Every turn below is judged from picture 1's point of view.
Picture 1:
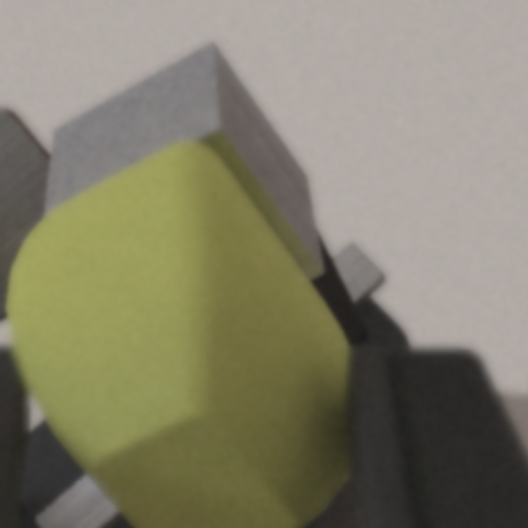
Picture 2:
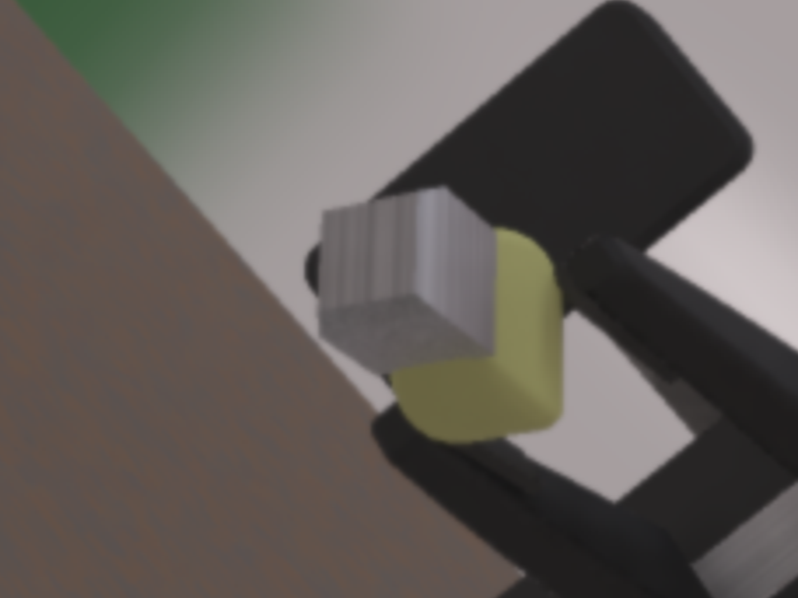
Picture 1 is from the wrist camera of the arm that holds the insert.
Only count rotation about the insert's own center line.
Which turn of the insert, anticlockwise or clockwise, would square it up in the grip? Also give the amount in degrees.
Clockwise, 32°
